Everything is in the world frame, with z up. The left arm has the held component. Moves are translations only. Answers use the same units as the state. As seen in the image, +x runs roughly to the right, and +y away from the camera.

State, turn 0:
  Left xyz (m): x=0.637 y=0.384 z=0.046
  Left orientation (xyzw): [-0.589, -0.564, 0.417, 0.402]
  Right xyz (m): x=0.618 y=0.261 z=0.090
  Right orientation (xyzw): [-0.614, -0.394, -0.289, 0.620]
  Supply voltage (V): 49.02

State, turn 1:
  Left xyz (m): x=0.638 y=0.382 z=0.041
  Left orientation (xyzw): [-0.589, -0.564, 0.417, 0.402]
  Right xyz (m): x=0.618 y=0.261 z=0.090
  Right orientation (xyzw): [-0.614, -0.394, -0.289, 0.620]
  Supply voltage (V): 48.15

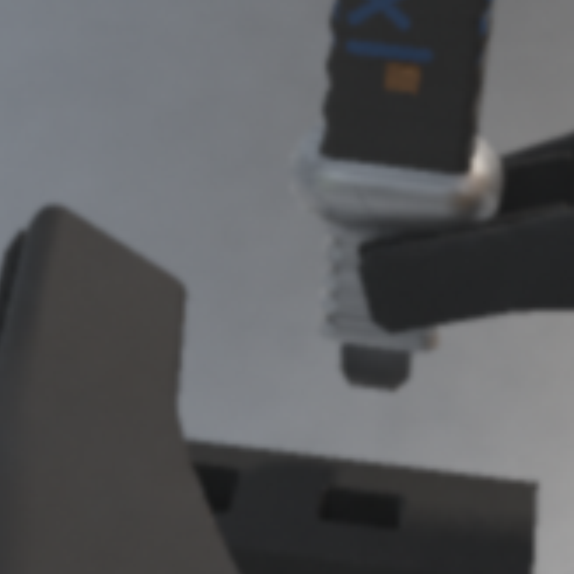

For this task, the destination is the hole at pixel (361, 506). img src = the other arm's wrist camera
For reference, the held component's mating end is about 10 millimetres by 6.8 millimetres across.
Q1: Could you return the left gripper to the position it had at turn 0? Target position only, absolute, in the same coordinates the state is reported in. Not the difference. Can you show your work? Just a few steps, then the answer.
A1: Now at x=0.638 y=0.382 z=0.041
Move by x=-0.001 y=0.002 z=0.005
x: 0.638 - 0.001 = 0.637
y: 0.382 + 0.002 = 0.384
z: 0.041 + 0.005 = 0.046
Answer: x=0.637 y=0.384 z=0.046
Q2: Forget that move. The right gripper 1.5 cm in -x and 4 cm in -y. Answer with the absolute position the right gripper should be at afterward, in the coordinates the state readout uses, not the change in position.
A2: x=0.603 y=0.221 z=0.090
